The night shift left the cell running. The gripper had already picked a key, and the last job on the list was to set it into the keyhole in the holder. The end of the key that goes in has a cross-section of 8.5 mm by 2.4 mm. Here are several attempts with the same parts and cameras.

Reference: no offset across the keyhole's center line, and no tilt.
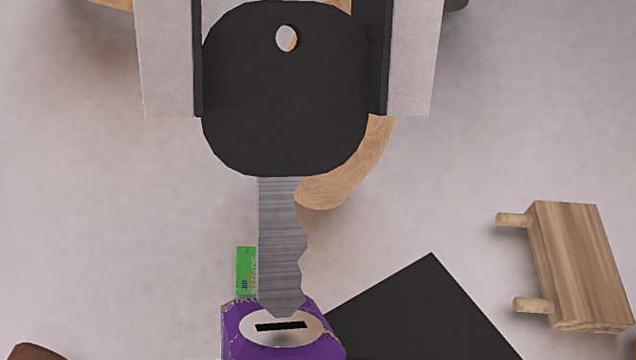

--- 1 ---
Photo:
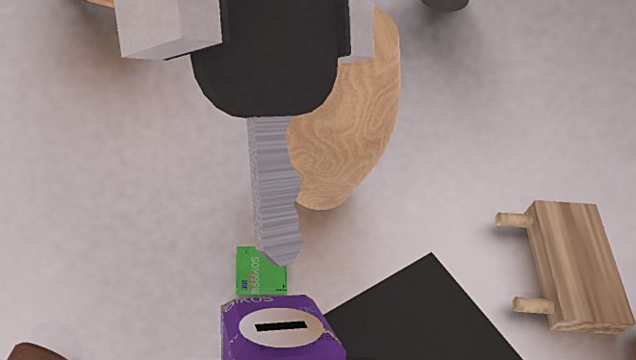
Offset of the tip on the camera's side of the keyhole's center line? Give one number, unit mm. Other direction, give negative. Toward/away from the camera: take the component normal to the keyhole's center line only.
0.1
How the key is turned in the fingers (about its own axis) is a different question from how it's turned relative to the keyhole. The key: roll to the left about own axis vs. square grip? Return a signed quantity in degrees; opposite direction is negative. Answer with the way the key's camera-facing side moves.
10
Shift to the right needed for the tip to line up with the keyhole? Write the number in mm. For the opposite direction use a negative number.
0.0
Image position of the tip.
(282, 264)
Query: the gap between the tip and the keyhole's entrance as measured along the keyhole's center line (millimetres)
11.4 mm

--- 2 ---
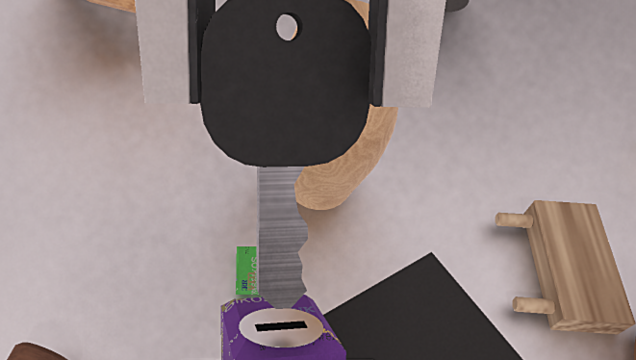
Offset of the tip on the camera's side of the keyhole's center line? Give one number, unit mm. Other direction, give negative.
-0.1
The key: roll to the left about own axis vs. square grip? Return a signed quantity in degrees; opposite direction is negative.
-16
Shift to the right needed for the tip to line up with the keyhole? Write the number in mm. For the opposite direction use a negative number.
-0.1
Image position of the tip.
(281, 305)
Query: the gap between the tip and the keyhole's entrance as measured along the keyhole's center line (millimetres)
3.8 mm

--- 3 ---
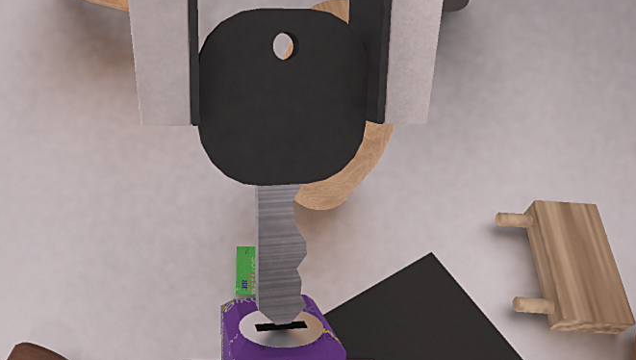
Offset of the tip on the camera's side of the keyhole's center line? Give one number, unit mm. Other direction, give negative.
0.0
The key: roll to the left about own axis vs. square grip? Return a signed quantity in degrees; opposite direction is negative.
-2
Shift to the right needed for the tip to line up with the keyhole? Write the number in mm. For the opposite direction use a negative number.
-0.1
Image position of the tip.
(281, 320)
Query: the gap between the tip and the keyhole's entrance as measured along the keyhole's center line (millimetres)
1.0 mm

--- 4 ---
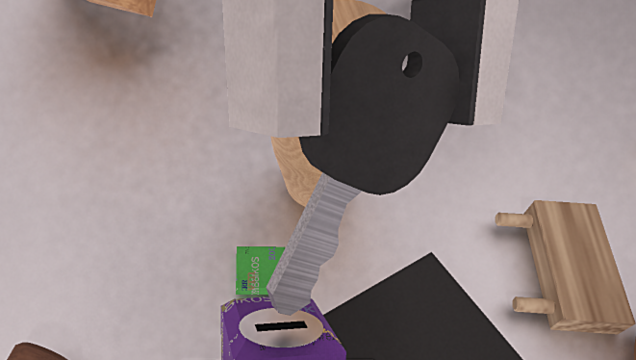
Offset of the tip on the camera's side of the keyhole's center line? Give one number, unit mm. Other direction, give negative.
0.0
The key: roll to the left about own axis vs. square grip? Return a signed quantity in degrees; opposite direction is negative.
2
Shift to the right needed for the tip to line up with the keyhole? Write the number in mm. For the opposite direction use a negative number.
0.0
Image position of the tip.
(281, 310)
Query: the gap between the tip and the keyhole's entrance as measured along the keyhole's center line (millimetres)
2.9 mm

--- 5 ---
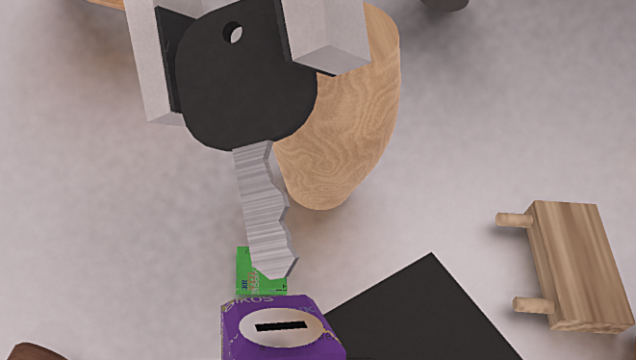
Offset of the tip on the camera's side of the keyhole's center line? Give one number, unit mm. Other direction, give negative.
-4.5
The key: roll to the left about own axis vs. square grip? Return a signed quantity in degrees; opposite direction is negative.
-13
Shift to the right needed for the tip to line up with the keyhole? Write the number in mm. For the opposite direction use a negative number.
0.4
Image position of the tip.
(279, 278)
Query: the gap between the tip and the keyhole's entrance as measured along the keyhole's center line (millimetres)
7.0 mm

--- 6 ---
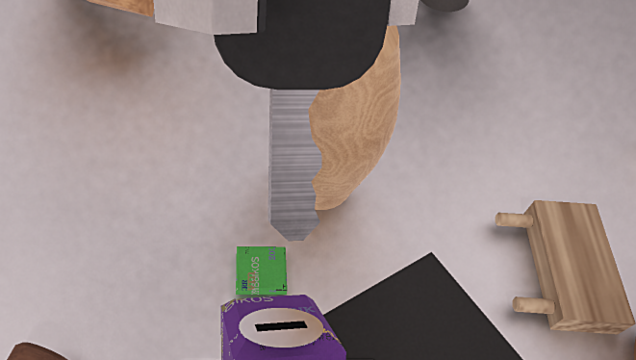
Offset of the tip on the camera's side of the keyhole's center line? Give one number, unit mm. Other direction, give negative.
-0.6
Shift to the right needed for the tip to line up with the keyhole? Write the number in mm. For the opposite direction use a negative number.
-1.9
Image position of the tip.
(294, 238)
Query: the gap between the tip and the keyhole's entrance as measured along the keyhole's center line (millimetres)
15.7 mm

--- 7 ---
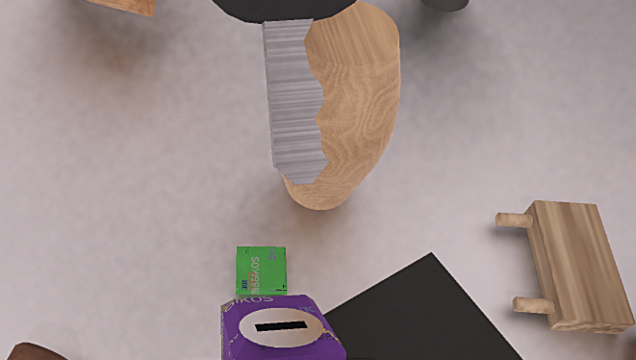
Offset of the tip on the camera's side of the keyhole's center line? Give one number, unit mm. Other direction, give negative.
2.4
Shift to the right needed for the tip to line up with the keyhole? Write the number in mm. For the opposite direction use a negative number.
-3.0
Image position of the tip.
(302, 183)
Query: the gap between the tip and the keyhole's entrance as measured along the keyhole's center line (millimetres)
25.8 mm
